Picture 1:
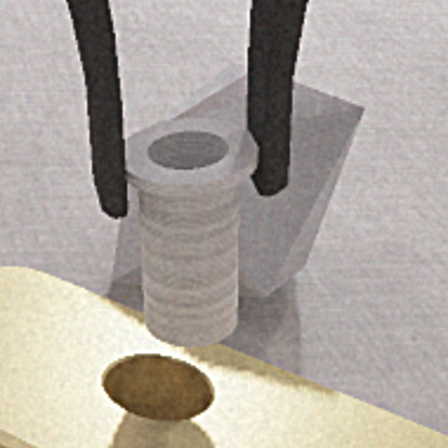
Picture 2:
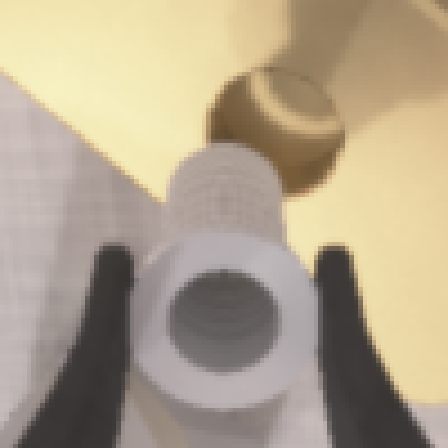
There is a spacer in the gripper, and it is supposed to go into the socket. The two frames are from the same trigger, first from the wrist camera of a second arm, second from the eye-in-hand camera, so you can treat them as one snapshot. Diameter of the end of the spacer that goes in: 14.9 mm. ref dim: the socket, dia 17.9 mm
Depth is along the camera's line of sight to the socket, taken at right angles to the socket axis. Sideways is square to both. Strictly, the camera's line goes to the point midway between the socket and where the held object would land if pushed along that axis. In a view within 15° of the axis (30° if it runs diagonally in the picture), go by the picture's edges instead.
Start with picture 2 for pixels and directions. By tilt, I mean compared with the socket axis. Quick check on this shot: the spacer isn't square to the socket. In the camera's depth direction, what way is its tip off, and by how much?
Away from the camera, 6°
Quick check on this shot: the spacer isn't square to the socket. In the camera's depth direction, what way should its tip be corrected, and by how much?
Toward the camera, 6°
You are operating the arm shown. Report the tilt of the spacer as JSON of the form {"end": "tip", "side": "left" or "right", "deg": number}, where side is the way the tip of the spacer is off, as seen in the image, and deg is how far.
{"end": "tip", "side": "left", "deg": 10}
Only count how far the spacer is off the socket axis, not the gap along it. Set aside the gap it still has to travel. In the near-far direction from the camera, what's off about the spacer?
It's too far from the camera.
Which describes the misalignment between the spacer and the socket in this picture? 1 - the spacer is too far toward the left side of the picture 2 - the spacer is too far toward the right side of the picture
1
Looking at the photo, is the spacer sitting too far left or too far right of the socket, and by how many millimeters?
Too far left, 2.8 mm
